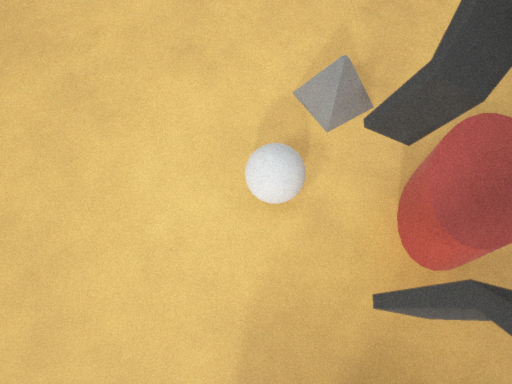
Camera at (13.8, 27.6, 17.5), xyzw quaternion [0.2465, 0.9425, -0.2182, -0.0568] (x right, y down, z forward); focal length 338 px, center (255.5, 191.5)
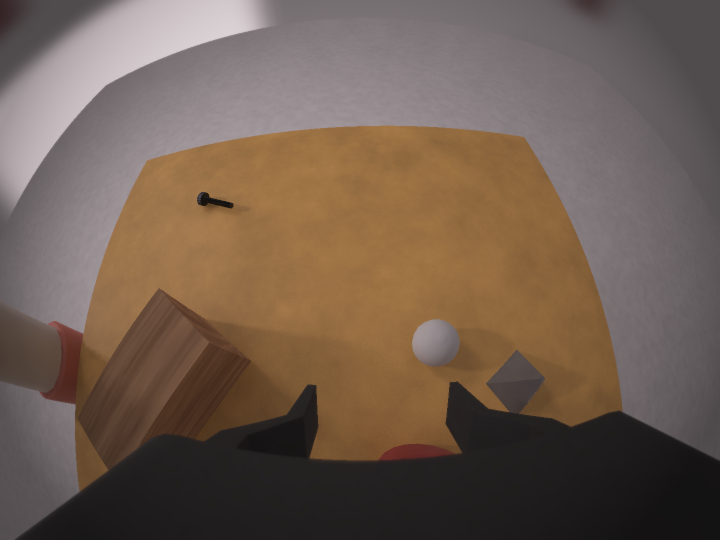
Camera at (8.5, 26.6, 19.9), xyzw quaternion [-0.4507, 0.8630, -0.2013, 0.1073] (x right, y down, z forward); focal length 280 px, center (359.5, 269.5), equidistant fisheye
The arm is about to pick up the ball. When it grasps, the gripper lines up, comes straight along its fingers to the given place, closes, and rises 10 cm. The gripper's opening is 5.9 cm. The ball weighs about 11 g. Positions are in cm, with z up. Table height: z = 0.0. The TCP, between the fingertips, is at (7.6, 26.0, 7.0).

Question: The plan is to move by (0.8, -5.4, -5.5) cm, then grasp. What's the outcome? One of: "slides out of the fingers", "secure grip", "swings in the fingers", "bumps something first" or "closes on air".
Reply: secure grip

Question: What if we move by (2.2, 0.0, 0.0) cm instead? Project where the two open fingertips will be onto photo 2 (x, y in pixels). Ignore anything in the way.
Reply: (291, 366) and (419, 367)

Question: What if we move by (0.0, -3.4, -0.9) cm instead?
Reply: (377, 368) and (489, 361)

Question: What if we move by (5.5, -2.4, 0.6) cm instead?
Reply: (298, 281) and (419, 281)

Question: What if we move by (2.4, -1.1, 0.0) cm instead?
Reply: (309, 350) and (435, 349)
